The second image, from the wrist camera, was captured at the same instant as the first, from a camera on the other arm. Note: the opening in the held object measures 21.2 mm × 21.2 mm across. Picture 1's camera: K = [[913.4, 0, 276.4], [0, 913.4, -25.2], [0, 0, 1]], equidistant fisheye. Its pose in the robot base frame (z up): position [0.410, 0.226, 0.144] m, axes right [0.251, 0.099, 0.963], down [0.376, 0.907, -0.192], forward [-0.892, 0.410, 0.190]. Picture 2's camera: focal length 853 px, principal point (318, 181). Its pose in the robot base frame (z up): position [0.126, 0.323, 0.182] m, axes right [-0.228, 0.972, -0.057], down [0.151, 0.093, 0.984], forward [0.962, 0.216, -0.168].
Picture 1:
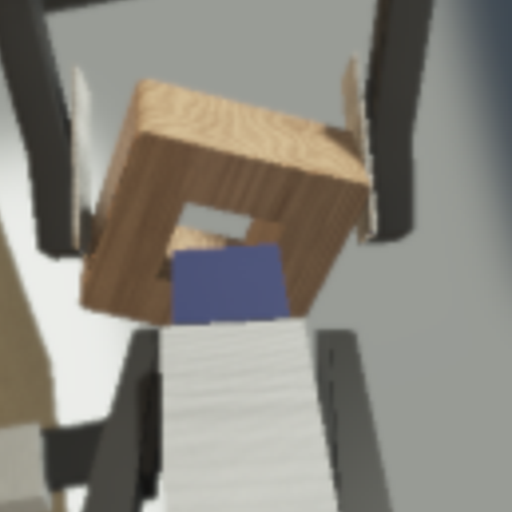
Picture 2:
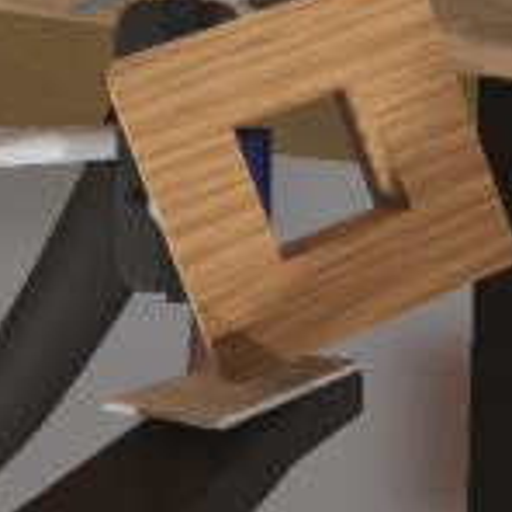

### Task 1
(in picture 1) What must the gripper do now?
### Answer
Turn the held object 20.5° clockwise, as seen from its back end. Move the held object 1.0 cm to the near side. Then guide it straight on.
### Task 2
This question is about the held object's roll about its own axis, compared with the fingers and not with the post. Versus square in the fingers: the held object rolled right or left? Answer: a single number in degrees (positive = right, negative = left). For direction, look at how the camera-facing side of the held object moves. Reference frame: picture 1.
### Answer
20.5
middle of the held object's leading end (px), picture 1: (220, 252)
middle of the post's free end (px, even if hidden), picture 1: (226, 277)
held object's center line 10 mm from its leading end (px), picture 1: (216, 222)
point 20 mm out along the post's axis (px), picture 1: (220, 210)
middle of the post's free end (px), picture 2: (225, 175)
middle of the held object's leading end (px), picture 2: (297, 171)
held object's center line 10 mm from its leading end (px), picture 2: (309, 169)
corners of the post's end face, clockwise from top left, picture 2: (186, 137), (263, 137), (263, 213), (187, 214)
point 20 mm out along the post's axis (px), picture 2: (238, 174)
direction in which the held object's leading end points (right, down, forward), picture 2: [-0.22, 0.02, 0.98]
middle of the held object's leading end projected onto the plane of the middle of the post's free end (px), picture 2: (278, 172)
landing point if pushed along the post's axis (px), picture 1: (225, 317)
